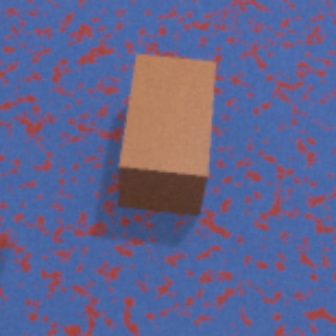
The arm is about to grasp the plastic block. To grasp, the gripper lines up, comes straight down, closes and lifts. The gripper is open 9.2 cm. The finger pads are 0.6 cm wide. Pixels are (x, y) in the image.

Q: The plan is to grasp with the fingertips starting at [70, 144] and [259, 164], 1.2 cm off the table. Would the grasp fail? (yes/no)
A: no
